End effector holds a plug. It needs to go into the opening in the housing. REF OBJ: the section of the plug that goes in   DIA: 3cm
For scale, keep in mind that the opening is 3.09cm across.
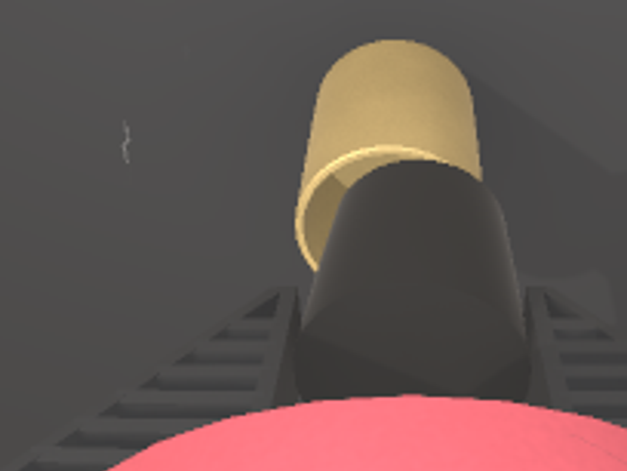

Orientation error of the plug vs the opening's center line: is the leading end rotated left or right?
Right
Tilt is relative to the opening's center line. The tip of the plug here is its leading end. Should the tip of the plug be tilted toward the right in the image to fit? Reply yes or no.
no
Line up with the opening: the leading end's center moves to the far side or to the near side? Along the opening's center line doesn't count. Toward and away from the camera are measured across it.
Far side
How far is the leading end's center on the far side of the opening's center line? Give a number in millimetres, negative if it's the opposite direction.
-8.0
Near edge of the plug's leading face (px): (421, 159)
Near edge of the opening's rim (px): (390, 154)
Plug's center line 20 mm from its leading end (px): (414, 314)
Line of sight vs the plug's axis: 35.4 degrees
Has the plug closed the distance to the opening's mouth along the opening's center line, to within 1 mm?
No
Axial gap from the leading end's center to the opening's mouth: 12.1 mm
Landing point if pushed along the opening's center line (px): (419, 191)
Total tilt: 2.2 degrees
